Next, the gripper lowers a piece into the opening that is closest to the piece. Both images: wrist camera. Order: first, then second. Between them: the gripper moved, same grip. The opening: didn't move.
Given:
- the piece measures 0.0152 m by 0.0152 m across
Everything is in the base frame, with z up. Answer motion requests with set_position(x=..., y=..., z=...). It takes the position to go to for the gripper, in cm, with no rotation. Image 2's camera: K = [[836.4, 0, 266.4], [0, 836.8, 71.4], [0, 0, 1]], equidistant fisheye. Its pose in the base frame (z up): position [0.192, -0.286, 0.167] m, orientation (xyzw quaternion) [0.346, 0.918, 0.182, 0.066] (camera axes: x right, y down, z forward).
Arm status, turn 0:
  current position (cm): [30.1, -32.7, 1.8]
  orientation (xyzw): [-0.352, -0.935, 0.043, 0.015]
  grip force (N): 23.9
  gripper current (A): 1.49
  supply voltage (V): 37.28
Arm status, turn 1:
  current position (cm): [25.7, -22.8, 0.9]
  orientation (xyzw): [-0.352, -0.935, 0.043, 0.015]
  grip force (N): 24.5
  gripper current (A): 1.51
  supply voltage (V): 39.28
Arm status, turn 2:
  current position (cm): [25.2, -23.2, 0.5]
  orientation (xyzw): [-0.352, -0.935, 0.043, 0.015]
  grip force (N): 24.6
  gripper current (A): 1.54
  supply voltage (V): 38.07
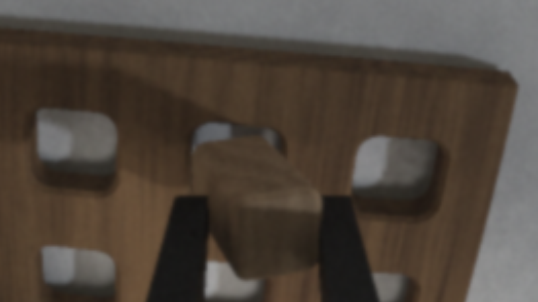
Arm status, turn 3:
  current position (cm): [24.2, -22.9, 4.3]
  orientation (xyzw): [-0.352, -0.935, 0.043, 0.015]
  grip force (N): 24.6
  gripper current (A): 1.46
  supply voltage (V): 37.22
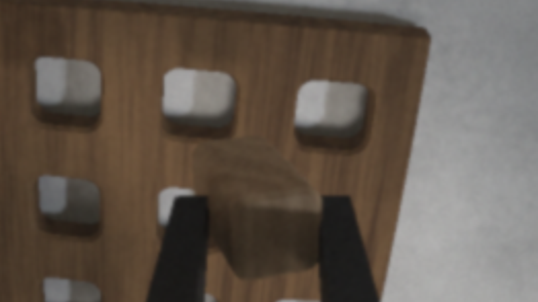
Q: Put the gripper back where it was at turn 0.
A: set_position(x=30.1, y=-32.7, z=1.8)
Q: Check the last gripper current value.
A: 1.46 A
